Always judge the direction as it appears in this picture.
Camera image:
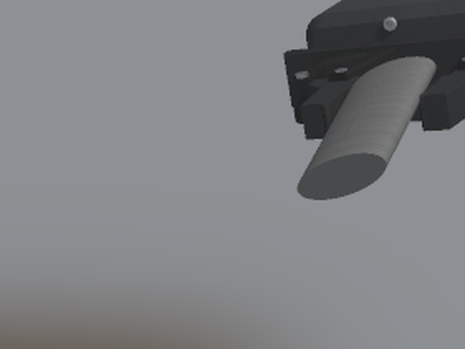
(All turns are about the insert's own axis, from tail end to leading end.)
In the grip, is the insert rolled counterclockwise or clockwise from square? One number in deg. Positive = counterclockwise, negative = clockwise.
18
